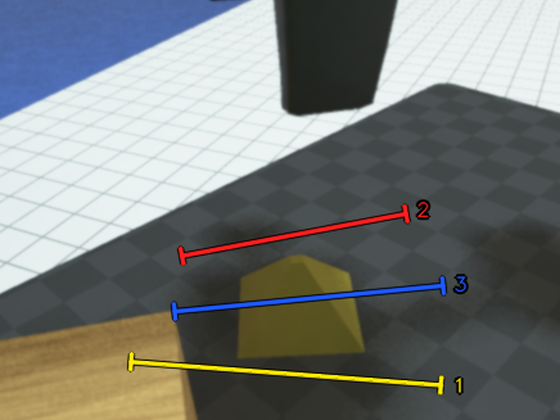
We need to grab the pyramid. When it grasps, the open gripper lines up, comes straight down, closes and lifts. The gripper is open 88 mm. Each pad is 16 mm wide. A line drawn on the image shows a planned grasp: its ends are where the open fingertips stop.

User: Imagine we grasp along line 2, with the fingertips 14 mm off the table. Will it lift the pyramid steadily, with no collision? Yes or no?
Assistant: No
